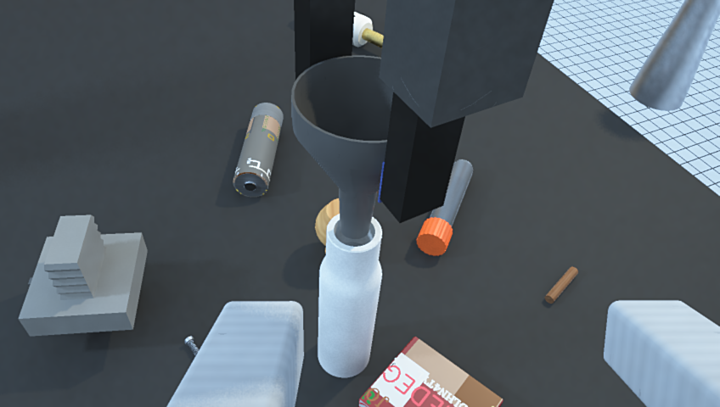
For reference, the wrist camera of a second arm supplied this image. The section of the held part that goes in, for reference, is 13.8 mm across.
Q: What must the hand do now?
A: It's lined up and straight, so push it straight in.
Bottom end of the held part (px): (354, 228)
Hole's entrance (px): (354, 230)
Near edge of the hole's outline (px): (353, 246)
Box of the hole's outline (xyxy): [333, 215, 375, 246]
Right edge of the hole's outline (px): (375, 232)
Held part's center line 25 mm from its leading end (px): (358, 178)
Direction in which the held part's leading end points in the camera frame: [-0.06, 0.70, 0.71]
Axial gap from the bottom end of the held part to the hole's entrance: 1.4 mm
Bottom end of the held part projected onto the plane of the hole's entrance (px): (354, 230)
